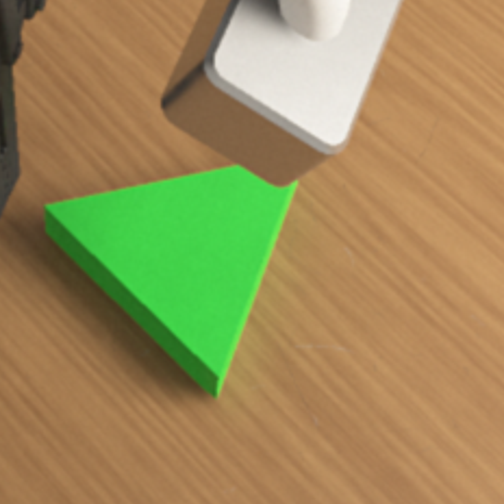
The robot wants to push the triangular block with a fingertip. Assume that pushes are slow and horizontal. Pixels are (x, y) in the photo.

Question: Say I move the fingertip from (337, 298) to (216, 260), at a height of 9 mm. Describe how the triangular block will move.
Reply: It slides along with almost no turn.
